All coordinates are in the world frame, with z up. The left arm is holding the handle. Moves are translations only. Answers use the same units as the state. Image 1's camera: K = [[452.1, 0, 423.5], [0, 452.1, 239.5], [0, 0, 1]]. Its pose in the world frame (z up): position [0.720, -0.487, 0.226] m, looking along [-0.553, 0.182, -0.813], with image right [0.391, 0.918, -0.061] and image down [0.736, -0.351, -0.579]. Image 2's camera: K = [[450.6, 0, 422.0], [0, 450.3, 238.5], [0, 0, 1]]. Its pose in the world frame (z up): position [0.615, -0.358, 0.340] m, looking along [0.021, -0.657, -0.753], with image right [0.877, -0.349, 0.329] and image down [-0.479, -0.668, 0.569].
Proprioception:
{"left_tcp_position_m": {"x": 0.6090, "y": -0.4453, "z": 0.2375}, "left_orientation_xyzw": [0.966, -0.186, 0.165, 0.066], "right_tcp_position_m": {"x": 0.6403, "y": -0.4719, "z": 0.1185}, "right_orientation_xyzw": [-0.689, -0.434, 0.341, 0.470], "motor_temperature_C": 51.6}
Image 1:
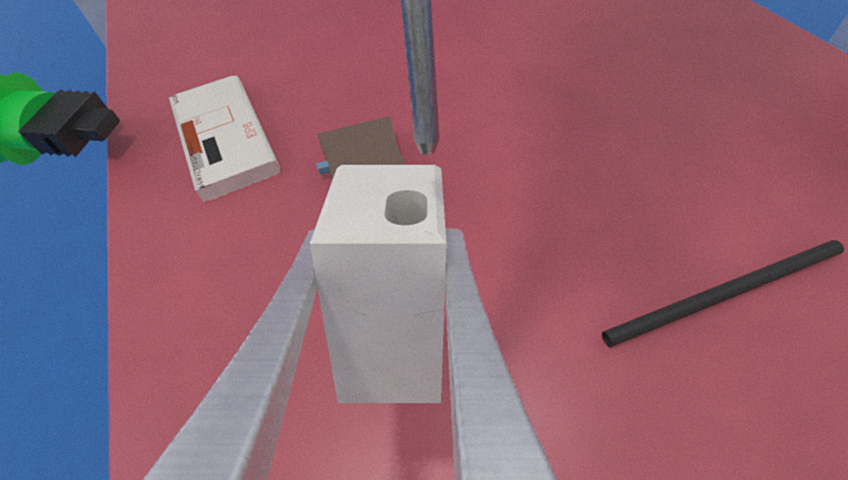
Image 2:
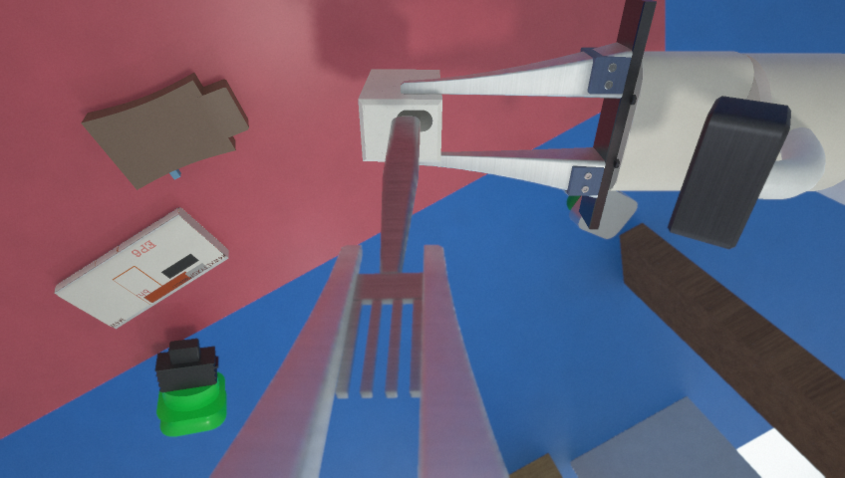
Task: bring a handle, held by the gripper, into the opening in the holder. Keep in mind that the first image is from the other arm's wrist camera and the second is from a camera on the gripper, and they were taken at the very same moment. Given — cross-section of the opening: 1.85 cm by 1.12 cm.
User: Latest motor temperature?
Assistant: 51.6 C
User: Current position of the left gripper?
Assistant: {"x": 0.6090, "y": -0.4453, "z": 0.2375}
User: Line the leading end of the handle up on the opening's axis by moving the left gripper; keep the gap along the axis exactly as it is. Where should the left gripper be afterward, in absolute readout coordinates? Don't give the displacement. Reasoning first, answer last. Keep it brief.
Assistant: Now at {"x": 0.6090, "y": -0.4453, "z": 0.2375}
Move by {"x": 0.0008, "y": -0.0063, "z": 0.0015}
x: 0.6090 + 0.0008 = 0.6098
y: -0.4453 - 0.0063 = -0.4516
z: 0.2375 + 0.0015 = 0.2390
=> {"x": 0.6098, "y": -0.4516, "z": 0.2390}
